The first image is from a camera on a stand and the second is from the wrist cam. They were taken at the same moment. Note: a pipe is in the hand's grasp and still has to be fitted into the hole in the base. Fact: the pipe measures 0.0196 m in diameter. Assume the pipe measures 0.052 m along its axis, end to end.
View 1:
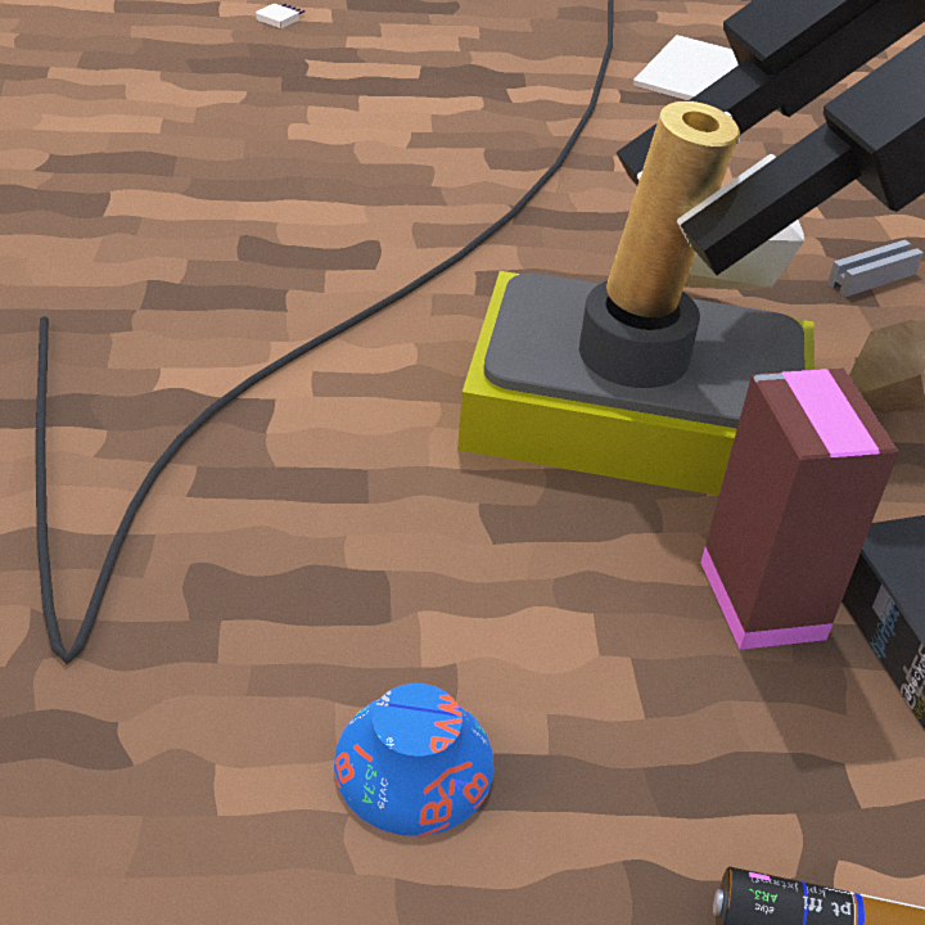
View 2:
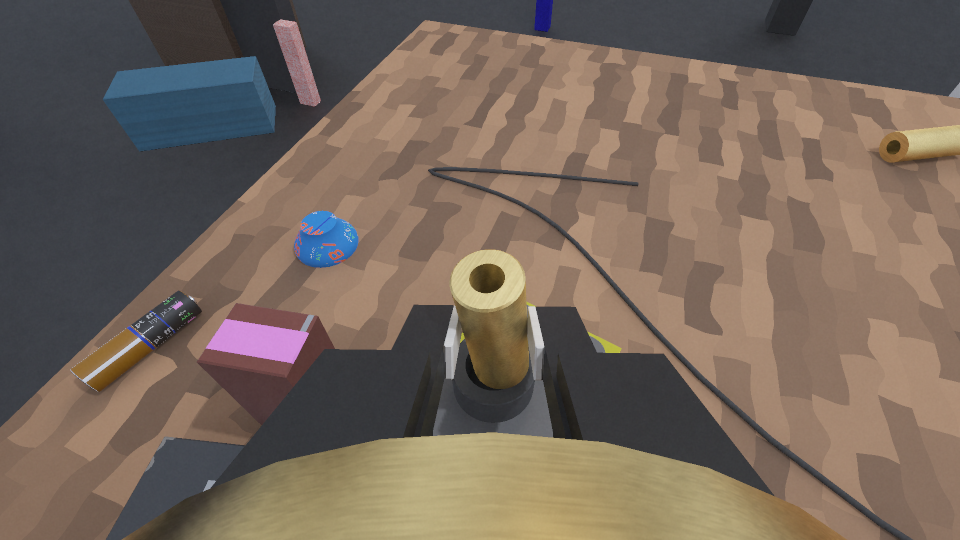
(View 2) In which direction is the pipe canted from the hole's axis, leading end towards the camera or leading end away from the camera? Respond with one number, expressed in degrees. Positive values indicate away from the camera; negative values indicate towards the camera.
5
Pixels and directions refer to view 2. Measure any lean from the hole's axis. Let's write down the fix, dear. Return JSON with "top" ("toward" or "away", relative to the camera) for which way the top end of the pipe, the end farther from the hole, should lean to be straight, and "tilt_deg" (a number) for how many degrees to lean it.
{"top": "away", "tilt_deg": 5}
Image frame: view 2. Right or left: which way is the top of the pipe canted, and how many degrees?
Left, 5 degrees
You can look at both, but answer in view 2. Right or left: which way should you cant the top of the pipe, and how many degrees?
Right, 5 degrees
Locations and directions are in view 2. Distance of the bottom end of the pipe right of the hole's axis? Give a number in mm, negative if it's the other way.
2.6
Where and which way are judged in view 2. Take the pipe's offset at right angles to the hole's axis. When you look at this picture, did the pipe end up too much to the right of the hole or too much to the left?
right
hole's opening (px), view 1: (643, 307)
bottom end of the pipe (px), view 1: (642, 294)
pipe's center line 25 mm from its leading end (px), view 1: (668, 216)
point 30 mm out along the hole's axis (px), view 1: (662, 209)
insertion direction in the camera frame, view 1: [-0.07, 0.74, 0.66]
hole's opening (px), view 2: (493, 364)
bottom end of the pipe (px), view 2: (501, 362)
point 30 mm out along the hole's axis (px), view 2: (494, 316)
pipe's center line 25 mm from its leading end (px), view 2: (495, 328)
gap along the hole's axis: 2.6 mm
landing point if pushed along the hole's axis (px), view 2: (501, 365)
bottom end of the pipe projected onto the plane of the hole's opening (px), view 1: (640, 301)
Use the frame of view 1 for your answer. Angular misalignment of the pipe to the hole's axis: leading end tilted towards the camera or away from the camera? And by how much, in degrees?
2 deg away
